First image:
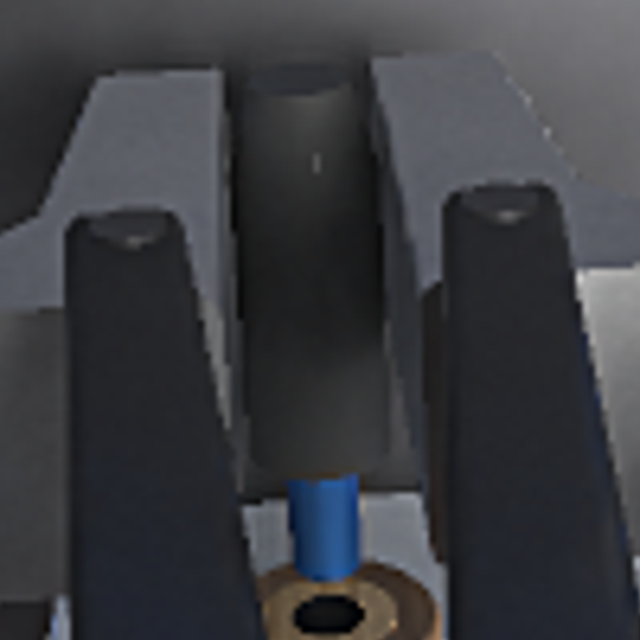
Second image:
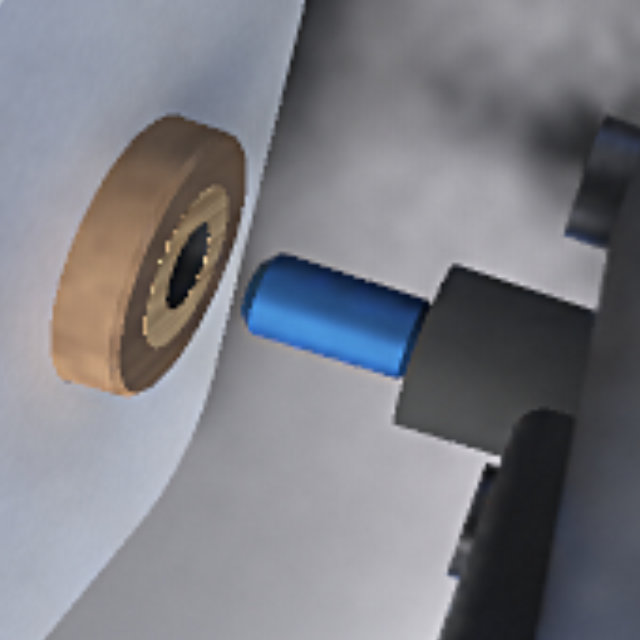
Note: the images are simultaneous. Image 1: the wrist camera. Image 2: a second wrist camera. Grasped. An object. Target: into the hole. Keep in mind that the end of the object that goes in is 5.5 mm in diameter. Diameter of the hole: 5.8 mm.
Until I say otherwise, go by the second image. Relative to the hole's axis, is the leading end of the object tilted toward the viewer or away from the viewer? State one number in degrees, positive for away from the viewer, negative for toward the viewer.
0
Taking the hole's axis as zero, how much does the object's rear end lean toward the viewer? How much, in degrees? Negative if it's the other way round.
0
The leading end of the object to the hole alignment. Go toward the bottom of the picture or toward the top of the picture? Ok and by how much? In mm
up, 0.1 mm
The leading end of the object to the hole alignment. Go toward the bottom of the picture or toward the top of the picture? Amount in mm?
up, 0.1 mm
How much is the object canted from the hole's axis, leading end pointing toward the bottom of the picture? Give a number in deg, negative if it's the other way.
0
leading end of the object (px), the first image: (327, 569)
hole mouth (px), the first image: (328, 615)
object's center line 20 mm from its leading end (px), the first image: (313, 336)
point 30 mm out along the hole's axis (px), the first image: (306, 263)
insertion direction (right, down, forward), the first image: [0.05, 0.96, 0.28]
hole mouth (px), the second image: (188, 265)
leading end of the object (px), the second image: (254, 289)
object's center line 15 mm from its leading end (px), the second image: (485, 362)
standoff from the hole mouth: 4.1 mm
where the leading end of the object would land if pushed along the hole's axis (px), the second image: (187, 268)
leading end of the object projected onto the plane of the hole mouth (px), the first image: (330, 615)
